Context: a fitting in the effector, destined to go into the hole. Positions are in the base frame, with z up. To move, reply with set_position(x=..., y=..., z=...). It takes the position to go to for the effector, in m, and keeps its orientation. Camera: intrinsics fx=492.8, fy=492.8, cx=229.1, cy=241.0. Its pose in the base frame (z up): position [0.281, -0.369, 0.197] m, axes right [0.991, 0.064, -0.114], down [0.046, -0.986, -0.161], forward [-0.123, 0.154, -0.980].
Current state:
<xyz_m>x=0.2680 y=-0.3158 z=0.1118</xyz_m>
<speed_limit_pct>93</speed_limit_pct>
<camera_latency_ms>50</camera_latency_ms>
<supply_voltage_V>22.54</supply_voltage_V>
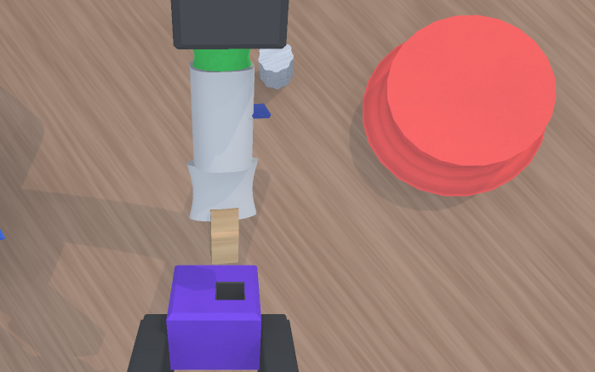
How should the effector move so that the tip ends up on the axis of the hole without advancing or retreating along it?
set_position(x=0.2697, y=-0.3161, z=0.1120)

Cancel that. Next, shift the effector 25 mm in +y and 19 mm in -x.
set_position(x=0.2490, y=-0.2908, z=0.1118)

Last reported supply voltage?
22.54 V
